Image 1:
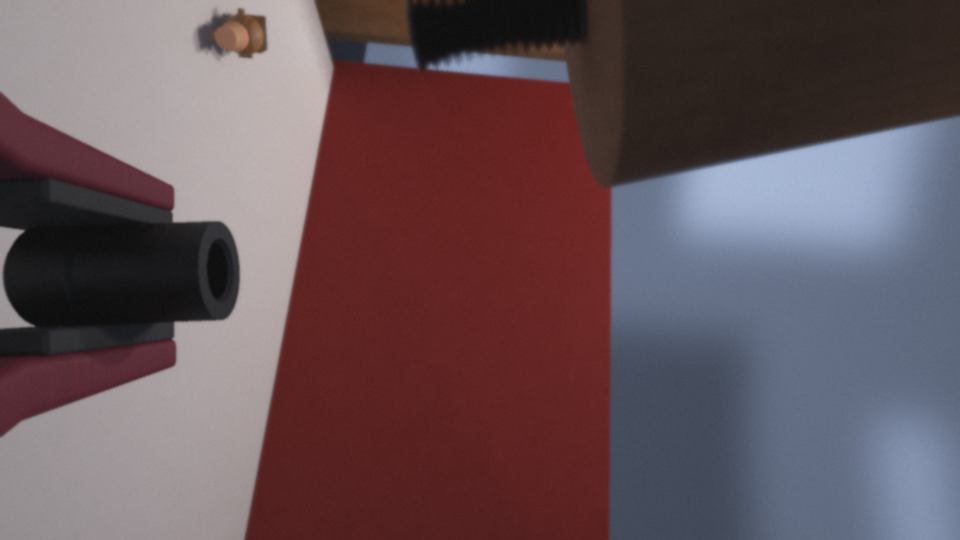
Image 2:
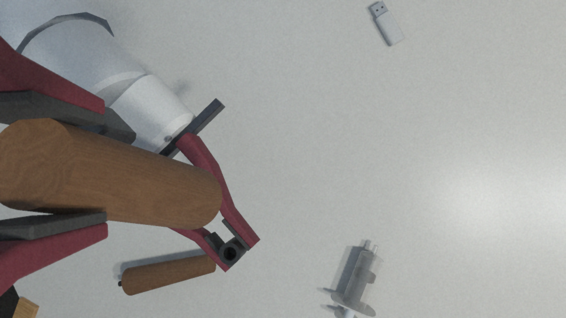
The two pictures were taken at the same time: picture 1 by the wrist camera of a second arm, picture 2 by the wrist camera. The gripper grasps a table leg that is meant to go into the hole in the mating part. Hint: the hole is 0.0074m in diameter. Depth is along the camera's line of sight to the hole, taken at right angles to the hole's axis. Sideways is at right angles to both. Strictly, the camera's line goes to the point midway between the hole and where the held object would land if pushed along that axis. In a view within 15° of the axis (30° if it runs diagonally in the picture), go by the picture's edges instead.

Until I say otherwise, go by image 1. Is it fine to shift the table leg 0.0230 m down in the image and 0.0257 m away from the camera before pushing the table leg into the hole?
Not yet. Swing the table leg's back end 7° down in the image and 4° away from the camera, pivoting on its tip. Then make that move, and slide it straight in.
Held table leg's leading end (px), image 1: (413, 35)
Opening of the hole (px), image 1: (220, 270)
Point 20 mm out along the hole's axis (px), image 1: (373, 265)
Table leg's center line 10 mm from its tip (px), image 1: (532, 15)
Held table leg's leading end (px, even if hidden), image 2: (200, 199)
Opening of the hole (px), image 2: (229, 253)
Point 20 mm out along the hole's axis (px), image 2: (219, 262)
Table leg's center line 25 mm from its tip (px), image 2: (183, 196)
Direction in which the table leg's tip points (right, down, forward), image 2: [0.08, 0.18, 0.98]
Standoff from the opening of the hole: 0.0285 m
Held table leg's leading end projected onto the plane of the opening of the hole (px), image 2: (216, 196)
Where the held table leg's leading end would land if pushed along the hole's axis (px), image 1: (66, 45)
